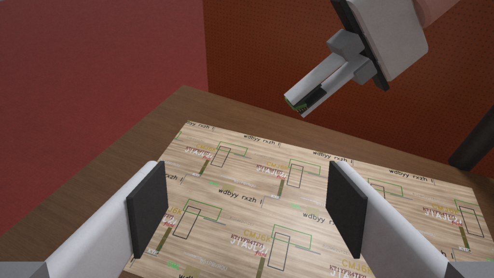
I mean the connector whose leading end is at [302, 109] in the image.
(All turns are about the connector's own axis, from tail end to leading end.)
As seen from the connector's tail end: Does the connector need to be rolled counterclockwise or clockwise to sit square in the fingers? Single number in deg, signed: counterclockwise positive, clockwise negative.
-27
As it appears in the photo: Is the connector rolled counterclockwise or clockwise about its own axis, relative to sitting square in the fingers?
Clockwise
